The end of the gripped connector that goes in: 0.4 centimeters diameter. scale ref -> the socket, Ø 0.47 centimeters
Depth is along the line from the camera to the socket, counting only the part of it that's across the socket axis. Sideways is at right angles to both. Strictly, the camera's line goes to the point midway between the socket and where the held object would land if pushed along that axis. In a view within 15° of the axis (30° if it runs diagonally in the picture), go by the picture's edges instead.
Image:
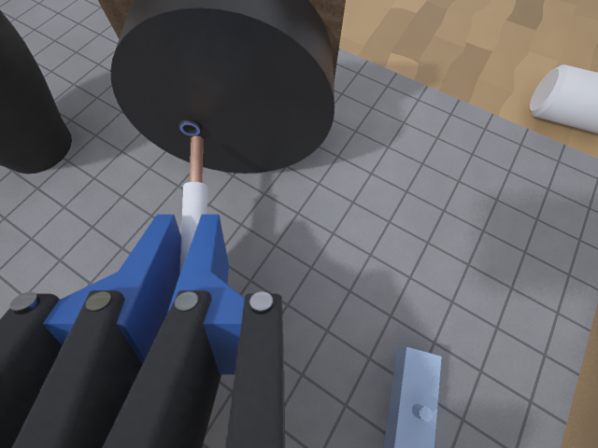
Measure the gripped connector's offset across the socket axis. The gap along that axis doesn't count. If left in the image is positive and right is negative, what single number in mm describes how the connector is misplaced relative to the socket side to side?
-2.8 mm
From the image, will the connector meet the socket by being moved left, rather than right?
Yes
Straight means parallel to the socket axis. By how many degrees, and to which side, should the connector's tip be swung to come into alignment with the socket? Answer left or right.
7 degrees, right
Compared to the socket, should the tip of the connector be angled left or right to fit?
Right.
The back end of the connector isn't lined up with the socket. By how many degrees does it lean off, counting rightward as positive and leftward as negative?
+7°
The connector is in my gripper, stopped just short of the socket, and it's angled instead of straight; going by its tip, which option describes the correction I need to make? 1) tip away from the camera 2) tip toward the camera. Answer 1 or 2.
1
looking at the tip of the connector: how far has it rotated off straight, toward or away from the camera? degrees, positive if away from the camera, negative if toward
-5°
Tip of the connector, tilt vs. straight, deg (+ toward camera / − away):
5°
